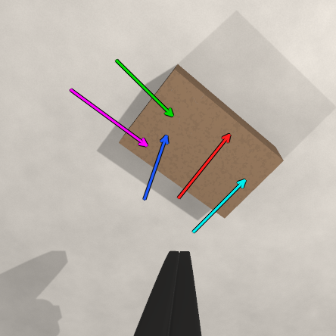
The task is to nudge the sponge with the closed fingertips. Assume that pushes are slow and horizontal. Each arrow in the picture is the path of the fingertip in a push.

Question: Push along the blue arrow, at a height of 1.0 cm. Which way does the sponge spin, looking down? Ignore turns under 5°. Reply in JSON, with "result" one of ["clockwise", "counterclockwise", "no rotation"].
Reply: {"result": "clockwise"}
